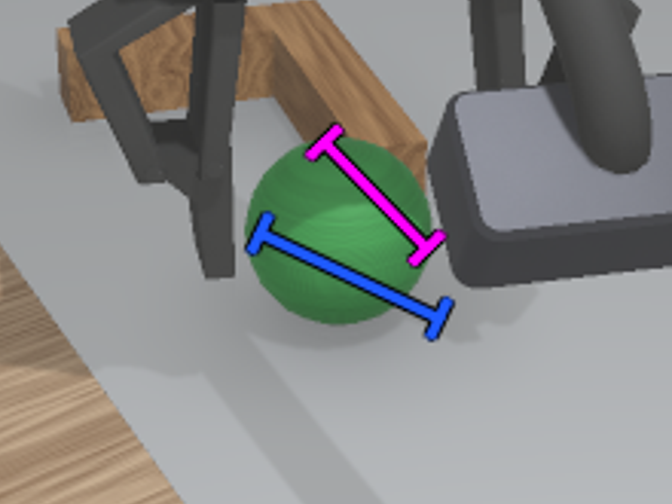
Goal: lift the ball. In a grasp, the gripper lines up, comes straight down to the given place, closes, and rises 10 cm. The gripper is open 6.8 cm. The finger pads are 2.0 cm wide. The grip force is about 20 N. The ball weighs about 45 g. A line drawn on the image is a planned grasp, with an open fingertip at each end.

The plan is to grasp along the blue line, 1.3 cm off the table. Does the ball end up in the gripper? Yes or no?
Yes
